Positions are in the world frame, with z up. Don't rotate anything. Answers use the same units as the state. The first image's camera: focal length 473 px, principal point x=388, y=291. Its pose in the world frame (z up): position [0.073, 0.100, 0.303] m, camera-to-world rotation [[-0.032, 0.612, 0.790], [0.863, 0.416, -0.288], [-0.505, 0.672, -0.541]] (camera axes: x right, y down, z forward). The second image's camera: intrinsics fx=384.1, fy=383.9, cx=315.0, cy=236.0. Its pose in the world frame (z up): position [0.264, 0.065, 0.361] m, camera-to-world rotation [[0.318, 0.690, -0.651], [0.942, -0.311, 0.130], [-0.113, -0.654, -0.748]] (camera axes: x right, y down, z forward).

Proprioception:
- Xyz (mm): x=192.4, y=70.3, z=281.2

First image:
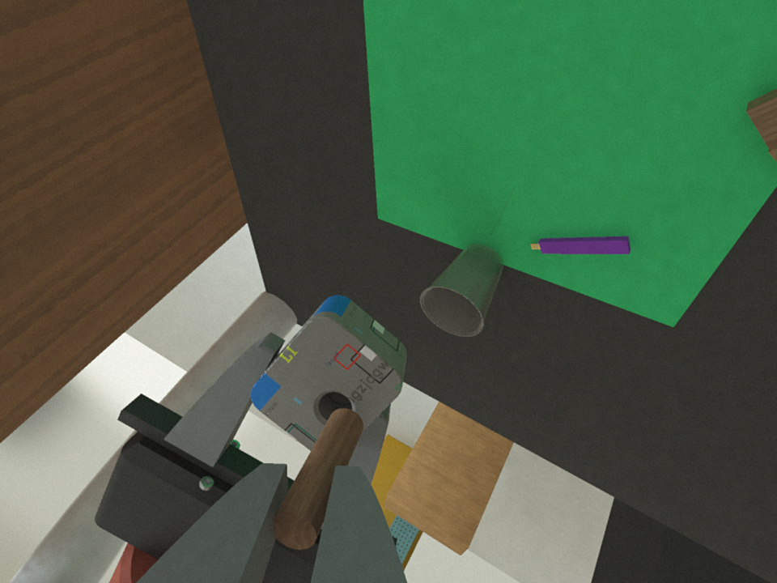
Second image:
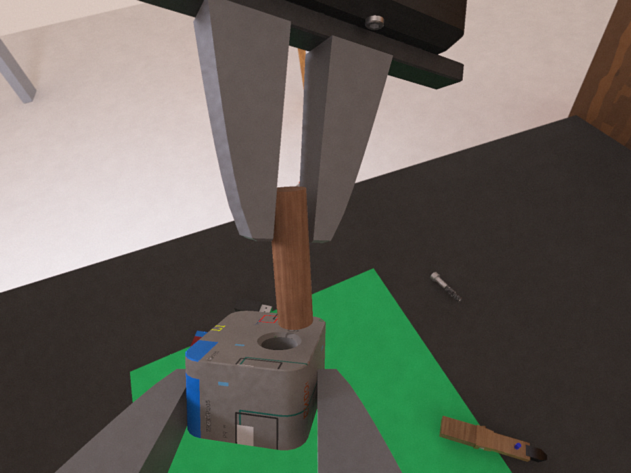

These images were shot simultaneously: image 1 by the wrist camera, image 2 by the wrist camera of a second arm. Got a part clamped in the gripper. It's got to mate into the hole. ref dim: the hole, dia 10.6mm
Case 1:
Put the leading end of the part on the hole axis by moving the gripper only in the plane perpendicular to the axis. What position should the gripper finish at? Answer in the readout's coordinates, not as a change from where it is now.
x=191.9, y=65.8, z=282.7

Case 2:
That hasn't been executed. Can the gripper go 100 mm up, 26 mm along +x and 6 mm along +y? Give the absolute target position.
x=218.4, y=76.3, z=381.2
